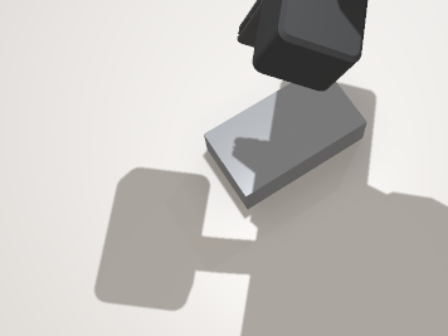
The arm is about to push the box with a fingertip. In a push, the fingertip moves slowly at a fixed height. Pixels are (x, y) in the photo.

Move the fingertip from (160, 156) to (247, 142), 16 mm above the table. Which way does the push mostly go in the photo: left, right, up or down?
right

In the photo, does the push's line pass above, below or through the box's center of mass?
Through it

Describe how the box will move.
It slides along with almost no turn.
